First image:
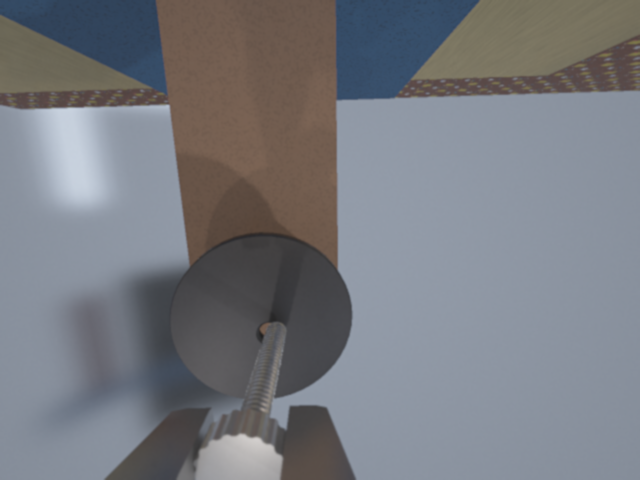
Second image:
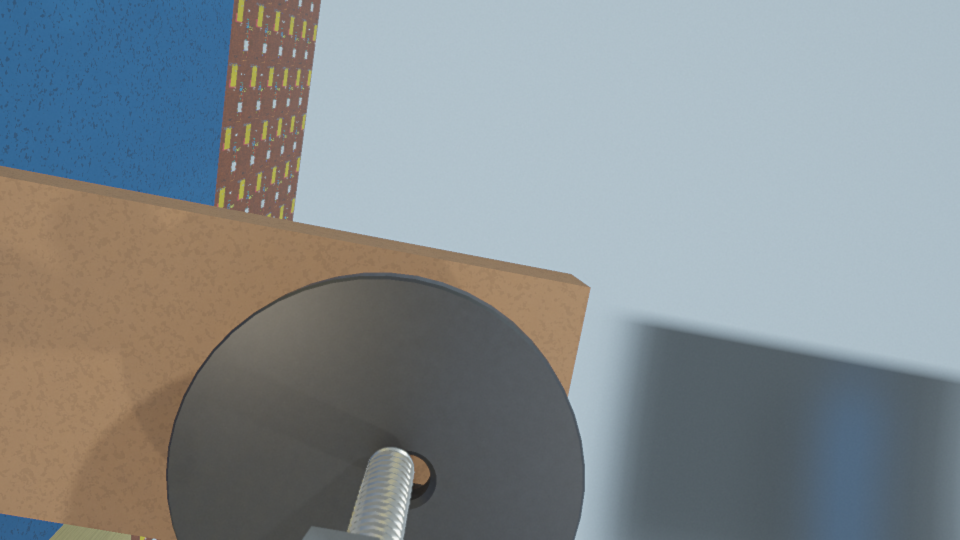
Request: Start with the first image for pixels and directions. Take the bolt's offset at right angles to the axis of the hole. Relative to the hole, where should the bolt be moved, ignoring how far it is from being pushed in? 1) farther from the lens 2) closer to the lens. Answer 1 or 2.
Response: 1
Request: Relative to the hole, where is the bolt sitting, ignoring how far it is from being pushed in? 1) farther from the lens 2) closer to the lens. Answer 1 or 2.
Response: 2
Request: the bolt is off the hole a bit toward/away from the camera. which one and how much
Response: toward, 2 mm
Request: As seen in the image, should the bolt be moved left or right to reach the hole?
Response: Left
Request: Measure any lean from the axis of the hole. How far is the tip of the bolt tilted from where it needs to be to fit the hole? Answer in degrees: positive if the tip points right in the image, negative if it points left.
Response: +7°
